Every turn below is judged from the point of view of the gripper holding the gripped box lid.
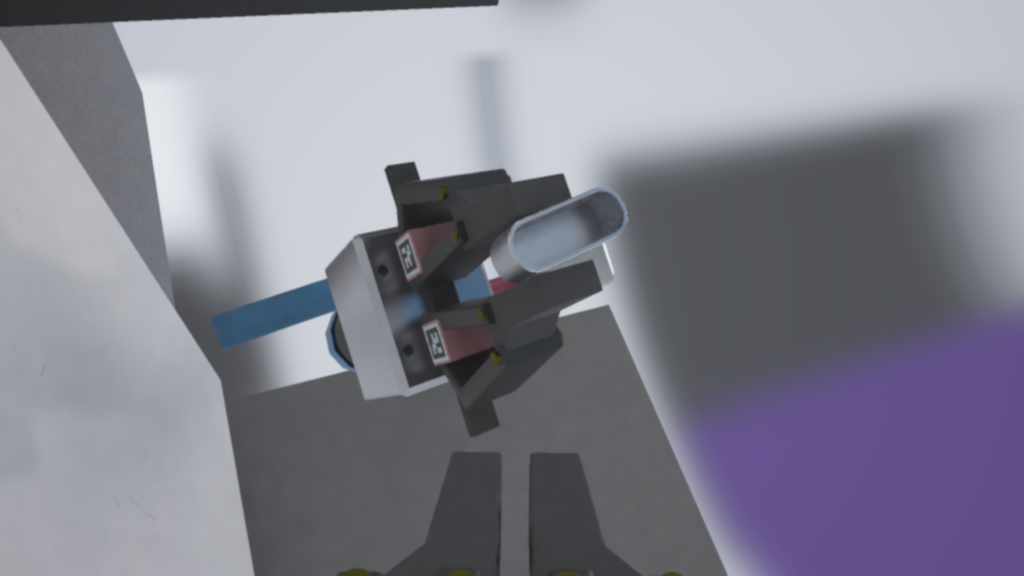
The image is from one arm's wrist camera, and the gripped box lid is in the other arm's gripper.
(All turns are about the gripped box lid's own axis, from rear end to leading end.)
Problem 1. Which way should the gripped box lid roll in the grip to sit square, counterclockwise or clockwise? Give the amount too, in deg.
8° counterclockwise
